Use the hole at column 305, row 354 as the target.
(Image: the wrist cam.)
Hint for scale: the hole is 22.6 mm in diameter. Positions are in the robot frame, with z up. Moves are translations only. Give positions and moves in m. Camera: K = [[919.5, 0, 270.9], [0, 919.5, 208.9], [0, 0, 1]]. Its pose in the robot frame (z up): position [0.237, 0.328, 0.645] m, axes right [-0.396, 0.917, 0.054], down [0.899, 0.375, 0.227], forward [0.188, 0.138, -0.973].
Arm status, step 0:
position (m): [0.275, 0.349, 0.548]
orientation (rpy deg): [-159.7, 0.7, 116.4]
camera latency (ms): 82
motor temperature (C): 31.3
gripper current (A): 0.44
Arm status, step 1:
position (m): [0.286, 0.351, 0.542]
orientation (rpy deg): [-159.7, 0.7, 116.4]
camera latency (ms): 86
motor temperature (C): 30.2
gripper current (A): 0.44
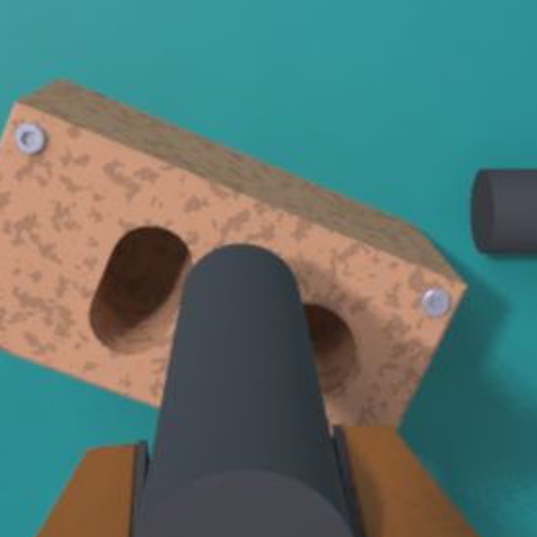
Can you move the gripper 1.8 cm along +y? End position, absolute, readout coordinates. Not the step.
[0.286, 0.369, 0.542]
